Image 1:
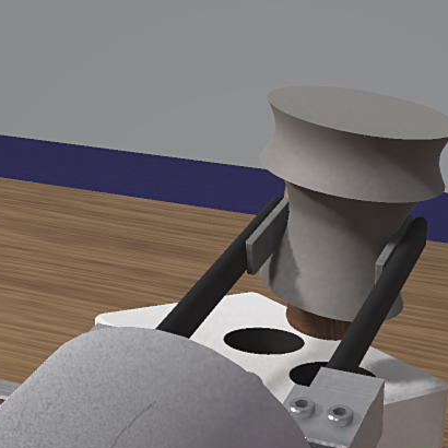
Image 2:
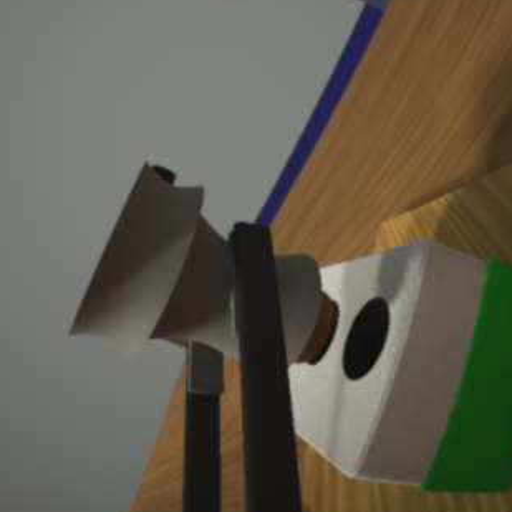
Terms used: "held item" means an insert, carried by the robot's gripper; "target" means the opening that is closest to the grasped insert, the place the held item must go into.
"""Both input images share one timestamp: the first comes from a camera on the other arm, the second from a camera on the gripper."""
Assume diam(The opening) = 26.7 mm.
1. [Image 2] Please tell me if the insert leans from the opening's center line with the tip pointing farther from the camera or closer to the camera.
Farther
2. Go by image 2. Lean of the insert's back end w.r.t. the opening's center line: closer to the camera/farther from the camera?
Closer
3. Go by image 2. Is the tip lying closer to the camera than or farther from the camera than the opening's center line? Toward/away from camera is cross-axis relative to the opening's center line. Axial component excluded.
Farther
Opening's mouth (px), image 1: (333, 377)
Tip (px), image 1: (324, 323)
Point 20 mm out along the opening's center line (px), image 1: (338, 313)
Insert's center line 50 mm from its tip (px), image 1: (353, 160)
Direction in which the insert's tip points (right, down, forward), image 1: [-0.14, 0.88, 0.45]
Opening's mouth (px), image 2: (364, 338)
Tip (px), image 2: (311, 327)
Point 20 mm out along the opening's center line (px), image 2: (305, 320)
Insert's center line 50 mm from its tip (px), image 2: (153, 268)
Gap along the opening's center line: 15.7 mm
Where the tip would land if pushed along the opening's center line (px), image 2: (356, 341)
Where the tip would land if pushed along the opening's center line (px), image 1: (320, 372)
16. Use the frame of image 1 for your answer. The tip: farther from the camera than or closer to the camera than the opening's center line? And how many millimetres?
Farther, 2.8 mm
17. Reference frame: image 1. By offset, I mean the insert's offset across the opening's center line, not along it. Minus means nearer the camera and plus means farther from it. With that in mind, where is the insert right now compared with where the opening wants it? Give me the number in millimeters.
+2.8 mm
